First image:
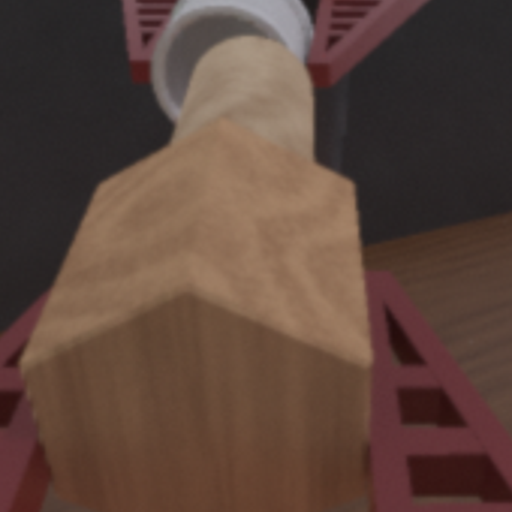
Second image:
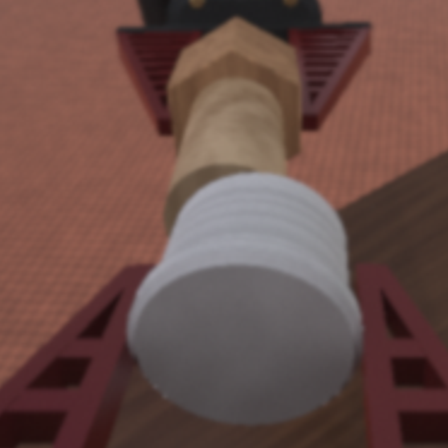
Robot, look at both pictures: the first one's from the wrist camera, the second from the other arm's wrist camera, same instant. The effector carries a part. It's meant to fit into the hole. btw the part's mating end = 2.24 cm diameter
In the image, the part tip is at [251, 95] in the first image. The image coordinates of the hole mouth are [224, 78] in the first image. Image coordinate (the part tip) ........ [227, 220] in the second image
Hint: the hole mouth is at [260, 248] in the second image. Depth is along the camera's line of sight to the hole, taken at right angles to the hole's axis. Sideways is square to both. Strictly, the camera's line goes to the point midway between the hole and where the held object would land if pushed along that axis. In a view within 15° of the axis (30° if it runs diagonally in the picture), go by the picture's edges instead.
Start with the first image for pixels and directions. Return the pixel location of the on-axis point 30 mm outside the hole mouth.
[192, 145]
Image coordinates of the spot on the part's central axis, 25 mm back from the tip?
[242, 160]
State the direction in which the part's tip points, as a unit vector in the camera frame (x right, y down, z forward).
[0.00, -0.53, 0.85]
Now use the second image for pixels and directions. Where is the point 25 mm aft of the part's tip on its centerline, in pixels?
[233, 160]
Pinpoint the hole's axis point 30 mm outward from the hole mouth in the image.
[272, 165]
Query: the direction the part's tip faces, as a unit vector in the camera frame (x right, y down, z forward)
[0.08, 0.49, -0.87]
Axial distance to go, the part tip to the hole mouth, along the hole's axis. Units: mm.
8.4 mm
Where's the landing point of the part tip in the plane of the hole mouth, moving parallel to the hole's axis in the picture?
[220, 247]
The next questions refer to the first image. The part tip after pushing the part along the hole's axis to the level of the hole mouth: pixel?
[257, 78]
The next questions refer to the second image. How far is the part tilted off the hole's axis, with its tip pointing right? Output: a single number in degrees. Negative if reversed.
+4
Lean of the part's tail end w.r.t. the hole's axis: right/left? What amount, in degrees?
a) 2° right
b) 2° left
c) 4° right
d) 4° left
d
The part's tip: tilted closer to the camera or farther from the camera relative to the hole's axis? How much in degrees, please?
3° closer
